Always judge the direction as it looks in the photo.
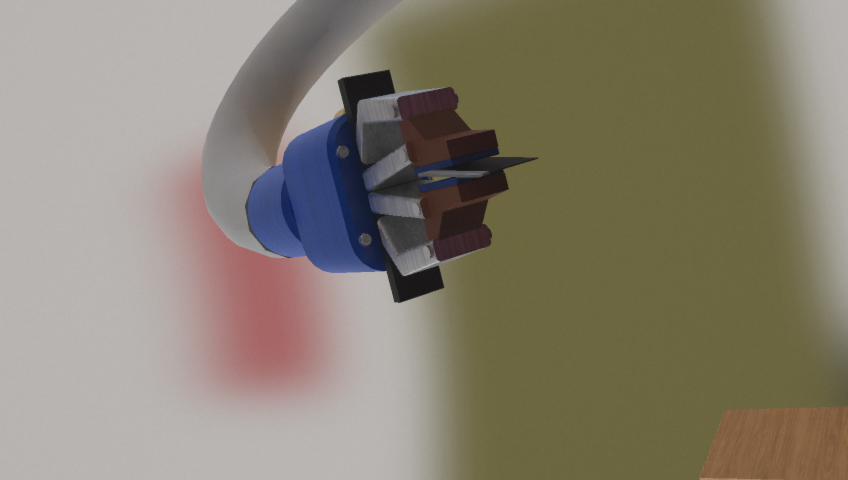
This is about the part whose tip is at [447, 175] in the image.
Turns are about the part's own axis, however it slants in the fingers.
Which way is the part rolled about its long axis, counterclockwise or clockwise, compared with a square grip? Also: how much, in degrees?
13.7° clockwise
